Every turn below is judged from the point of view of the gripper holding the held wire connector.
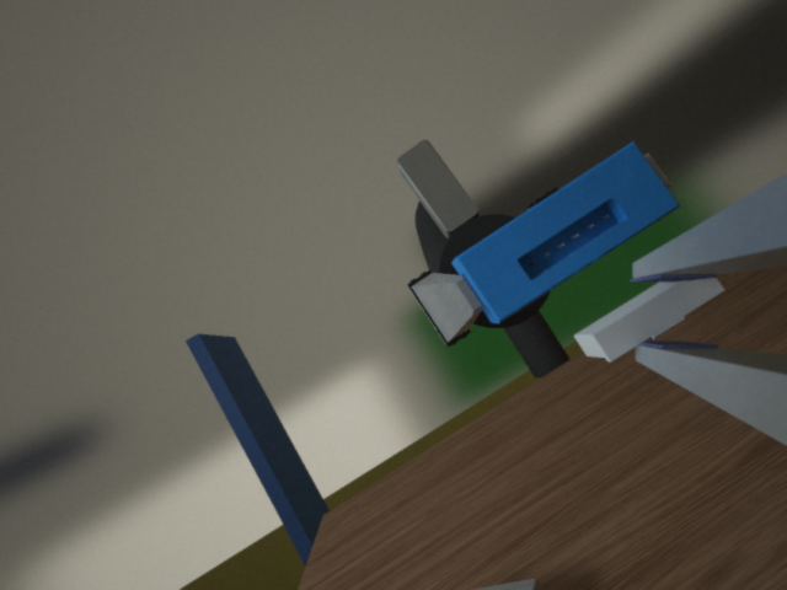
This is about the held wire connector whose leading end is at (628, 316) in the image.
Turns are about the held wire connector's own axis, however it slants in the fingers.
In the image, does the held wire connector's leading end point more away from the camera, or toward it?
away
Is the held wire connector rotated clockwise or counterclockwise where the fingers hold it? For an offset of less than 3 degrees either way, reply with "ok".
counterclockwise
